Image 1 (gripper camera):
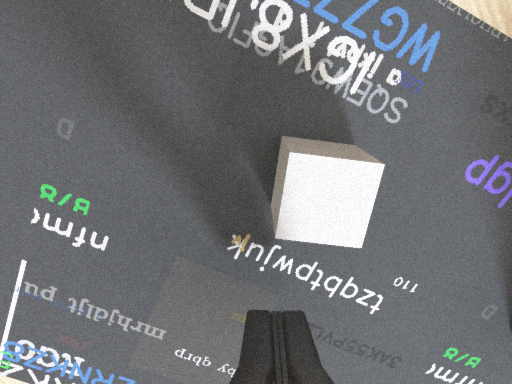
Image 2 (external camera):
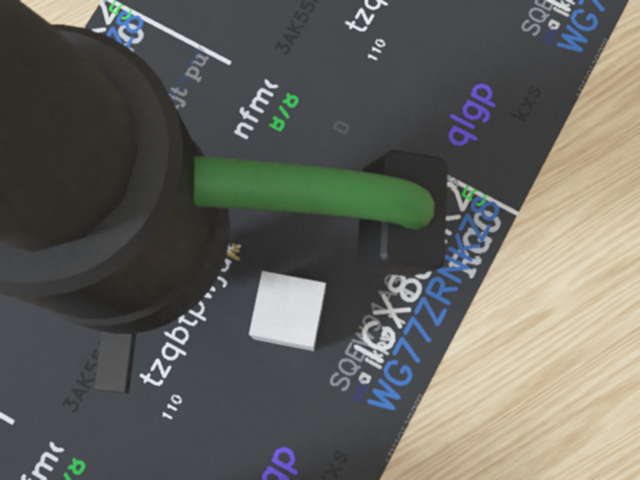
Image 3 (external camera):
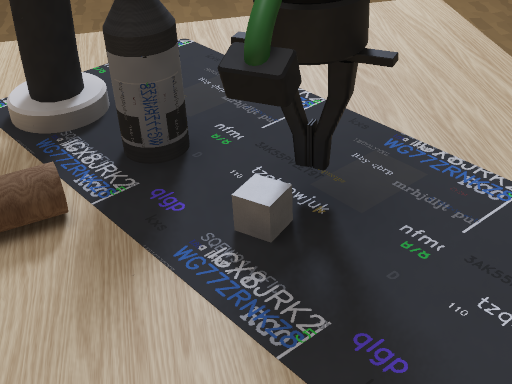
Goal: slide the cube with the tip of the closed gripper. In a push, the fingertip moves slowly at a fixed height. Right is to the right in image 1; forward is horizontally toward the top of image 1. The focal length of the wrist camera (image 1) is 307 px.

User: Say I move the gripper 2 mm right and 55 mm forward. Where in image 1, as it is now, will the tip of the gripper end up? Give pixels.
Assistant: (285, 192)

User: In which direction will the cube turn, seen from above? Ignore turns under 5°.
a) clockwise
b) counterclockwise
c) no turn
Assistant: a

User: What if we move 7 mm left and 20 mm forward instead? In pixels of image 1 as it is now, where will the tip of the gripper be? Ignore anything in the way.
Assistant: (259, 279)

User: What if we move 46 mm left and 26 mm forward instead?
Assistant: (155, 264)

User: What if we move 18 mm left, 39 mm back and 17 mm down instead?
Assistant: (235, 358)
